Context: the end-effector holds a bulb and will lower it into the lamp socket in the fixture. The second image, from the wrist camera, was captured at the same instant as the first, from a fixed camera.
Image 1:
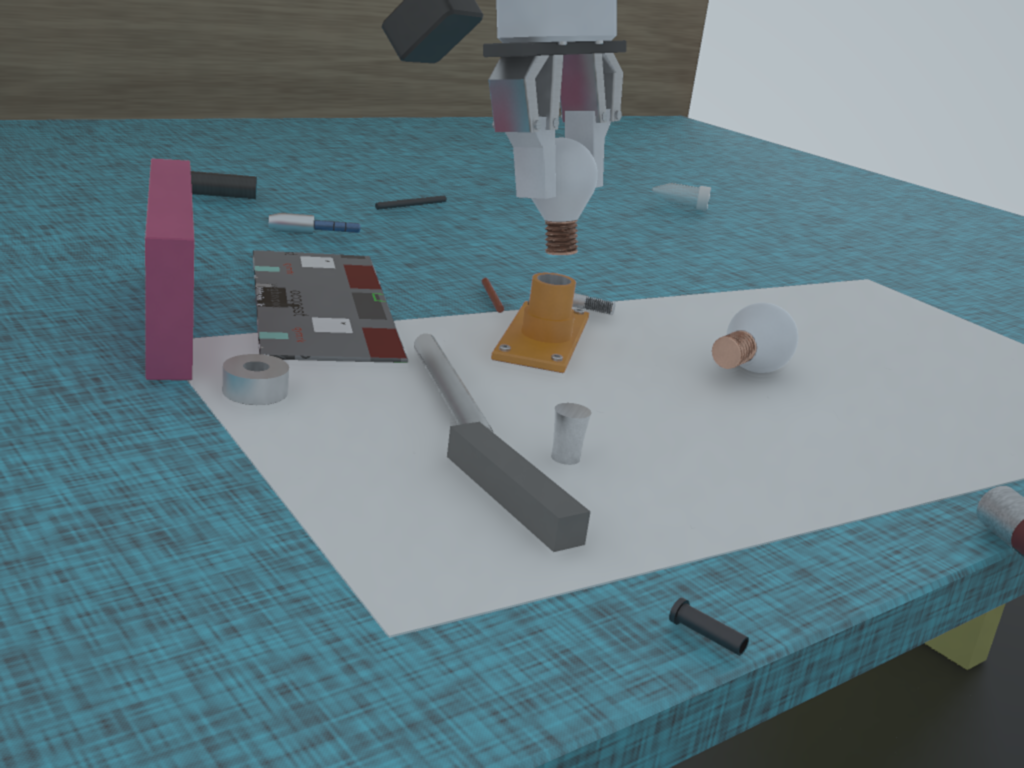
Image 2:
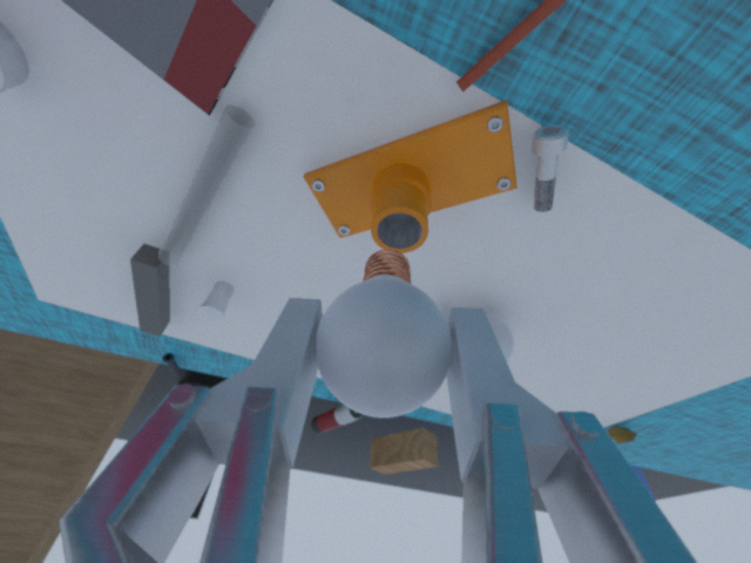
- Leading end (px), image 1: [561, 252]
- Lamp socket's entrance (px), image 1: [554, 279]
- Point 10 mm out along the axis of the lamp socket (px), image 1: [556, 261]
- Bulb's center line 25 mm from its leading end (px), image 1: [560, 202]
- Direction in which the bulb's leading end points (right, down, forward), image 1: [0.03, 0.96, 0.29]
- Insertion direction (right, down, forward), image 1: [-0.12, 0.92, 0.38]
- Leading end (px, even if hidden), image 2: [387, 267]
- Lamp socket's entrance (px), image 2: [399, 231]
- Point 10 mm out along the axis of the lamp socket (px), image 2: [398, 248]
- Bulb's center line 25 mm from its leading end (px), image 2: [385, 312]
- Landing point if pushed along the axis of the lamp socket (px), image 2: [389, 239]
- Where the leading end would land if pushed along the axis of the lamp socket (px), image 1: [557, 283]
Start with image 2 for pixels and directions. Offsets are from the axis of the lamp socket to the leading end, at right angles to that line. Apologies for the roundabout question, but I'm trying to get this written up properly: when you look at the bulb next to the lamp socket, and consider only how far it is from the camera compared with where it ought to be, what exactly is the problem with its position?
It's too far from the camera
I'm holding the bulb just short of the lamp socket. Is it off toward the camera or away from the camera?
It's off away from the camera.
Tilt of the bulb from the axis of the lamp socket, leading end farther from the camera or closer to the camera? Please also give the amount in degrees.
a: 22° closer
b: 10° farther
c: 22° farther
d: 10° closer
b
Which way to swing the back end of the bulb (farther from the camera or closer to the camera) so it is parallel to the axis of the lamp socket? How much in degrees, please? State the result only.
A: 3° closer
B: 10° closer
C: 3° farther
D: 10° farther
D
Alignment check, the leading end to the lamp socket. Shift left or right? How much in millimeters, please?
3.8 mm right
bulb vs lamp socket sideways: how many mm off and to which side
3.8 mm, left
